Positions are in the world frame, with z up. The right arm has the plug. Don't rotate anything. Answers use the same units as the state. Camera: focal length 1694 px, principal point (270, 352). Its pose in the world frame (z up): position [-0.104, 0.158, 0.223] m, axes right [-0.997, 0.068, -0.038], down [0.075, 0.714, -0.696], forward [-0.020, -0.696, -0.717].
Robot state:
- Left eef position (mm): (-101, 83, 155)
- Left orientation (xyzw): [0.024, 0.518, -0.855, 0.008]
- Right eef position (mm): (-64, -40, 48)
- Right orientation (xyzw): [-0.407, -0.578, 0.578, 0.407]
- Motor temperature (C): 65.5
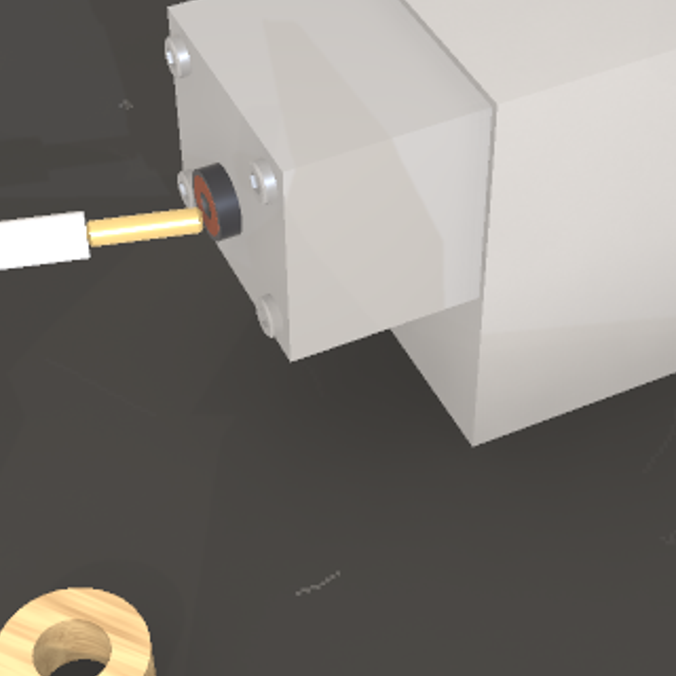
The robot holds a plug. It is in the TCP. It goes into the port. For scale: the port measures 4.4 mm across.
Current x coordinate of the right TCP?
-64 mm
